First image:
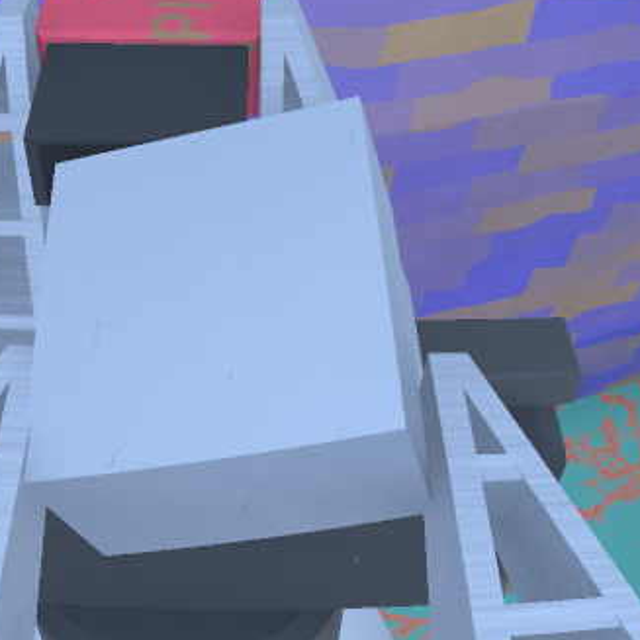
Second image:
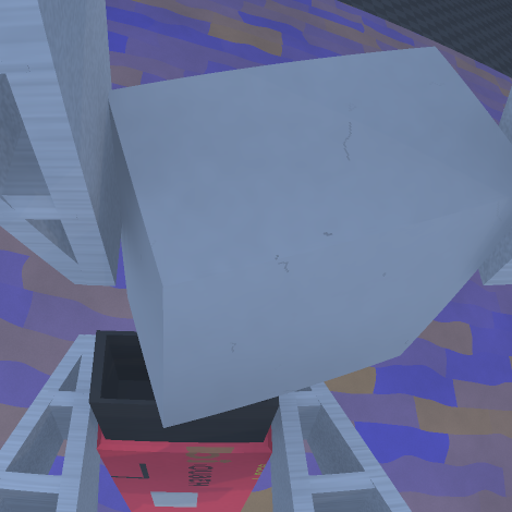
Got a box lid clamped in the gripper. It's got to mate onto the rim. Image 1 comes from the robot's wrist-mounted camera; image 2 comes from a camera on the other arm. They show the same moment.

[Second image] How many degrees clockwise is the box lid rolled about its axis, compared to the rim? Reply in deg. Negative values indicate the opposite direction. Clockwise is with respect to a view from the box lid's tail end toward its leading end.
-17.1

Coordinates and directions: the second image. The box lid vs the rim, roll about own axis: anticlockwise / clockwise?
Anticlockwise

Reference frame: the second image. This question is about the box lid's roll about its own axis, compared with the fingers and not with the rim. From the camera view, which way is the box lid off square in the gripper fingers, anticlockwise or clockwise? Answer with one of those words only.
anticlockwise

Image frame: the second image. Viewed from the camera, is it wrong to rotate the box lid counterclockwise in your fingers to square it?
Yes

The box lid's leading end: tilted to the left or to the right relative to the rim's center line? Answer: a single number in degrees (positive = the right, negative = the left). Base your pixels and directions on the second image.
-2.6

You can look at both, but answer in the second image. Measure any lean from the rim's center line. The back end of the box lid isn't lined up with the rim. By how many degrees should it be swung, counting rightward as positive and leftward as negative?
-2.6°

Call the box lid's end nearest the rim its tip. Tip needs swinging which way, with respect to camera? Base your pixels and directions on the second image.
Toward the camera.

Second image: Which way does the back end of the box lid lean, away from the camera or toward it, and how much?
Toward the camera, 3.3 degrees.

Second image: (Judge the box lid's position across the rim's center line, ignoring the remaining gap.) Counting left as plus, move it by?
7.6 mm

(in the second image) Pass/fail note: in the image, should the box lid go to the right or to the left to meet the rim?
To the left

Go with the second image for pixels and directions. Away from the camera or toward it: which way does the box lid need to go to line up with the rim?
toward

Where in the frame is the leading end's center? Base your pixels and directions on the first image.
(228, 184)

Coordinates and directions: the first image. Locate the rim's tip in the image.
(136, 175)

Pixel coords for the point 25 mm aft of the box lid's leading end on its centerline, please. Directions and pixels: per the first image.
(235, 464)

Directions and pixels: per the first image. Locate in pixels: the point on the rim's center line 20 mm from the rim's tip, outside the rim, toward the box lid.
(115, 368)

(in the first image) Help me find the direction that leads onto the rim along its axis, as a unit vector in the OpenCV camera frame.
[0.00, -0.67, 0.74]

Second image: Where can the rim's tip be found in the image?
(184, 368)

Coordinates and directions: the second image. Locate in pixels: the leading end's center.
(265, 329)

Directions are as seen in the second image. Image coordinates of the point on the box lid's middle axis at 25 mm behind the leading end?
(324, 166)

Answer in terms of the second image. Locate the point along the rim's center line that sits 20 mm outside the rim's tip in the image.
(183, 256)

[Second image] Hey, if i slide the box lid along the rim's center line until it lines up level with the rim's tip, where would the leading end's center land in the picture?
(261, 345)

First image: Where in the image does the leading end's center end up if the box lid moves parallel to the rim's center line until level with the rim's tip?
(229, 155)

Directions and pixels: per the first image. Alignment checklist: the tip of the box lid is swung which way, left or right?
left

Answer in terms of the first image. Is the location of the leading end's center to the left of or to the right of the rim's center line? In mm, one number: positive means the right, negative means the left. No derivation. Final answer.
7.7

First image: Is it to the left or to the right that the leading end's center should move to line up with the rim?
Left
